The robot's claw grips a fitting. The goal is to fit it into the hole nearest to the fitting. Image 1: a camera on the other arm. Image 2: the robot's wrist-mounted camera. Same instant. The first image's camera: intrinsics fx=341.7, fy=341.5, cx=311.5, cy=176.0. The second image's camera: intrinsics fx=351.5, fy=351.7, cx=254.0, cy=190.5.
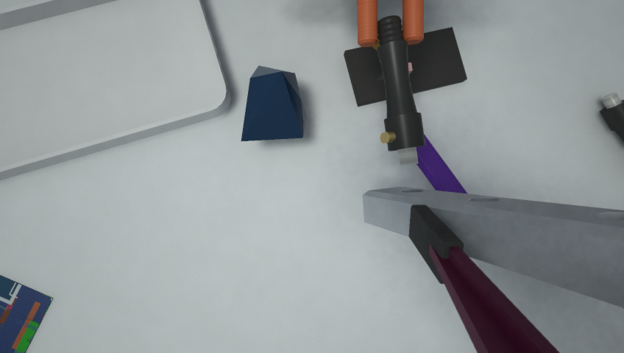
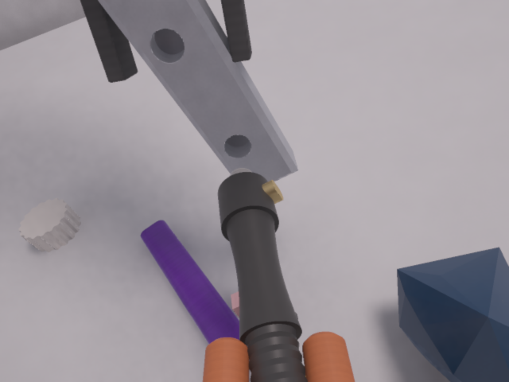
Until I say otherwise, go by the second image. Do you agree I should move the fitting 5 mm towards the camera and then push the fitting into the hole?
Not yet. Tilt the fitting's rear end 4° left and 3° towards the camera, pivoting on its tip. Then make that move, and push it straight in.
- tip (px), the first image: (409, 164)
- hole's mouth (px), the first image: (413, 190)
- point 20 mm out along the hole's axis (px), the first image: (410, 146)
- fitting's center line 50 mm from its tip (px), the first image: (393, 57)
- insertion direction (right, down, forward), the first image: [0.08, 0.99, 0.06]
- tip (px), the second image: (241, 177)
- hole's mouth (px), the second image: (237, 146)
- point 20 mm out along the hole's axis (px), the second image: (240, 181)
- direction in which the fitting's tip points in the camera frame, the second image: [-0.15, -0.66, 0.73]
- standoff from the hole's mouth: 12 mm
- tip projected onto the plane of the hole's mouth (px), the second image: (239, 157)
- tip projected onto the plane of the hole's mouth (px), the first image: (410, 189)
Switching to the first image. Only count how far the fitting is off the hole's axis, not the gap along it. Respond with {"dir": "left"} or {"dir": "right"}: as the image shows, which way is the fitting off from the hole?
{"dir": "left"}
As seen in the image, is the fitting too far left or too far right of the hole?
Too far left
